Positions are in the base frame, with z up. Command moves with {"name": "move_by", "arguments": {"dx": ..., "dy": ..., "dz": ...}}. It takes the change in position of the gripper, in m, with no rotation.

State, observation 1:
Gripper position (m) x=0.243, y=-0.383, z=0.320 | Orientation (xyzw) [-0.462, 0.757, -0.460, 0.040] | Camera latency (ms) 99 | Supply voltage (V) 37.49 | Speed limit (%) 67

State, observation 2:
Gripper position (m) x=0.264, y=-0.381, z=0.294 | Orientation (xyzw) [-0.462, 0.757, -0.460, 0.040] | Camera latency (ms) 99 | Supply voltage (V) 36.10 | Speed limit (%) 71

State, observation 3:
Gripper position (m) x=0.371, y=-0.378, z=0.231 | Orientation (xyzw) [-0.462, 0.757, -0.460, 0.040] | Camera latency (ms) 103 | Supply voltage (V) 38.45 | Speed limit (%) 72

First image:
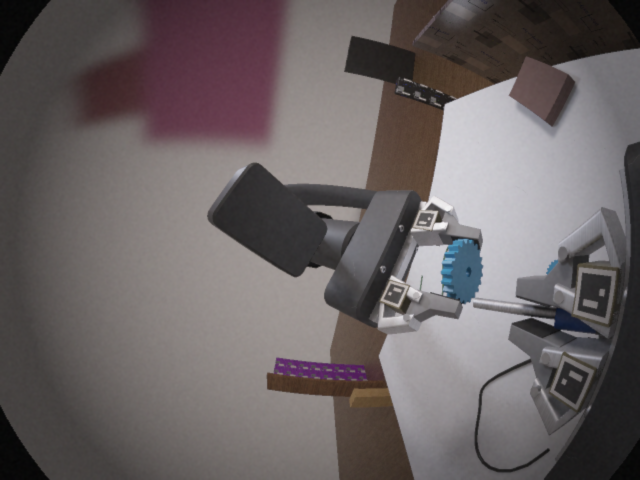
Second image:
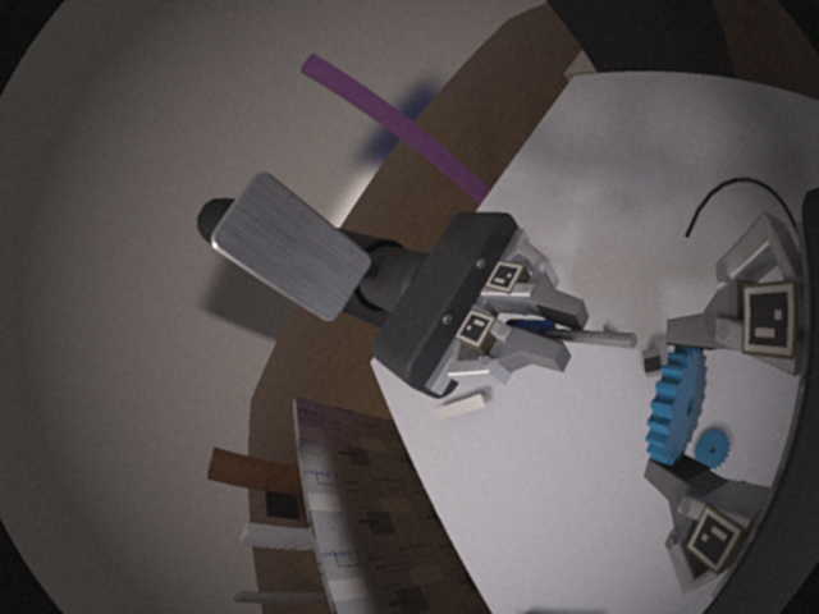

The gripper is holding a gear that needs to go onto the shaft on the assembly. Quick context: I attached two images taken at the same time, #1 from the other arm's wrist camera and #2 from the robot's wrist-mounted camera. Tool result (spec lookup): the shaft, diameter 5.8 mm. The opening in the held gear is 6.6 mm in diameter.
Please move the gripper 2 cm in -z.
{"name": "move_by", "arguments": {"dx": 0.000, "dy": 0.000, "dz": -0.020}}
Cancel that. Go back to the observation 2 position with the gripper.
{"name": "move_by", "arguments": {"dx": -0.107, "dy": -0.003, "dz": 0.063}}
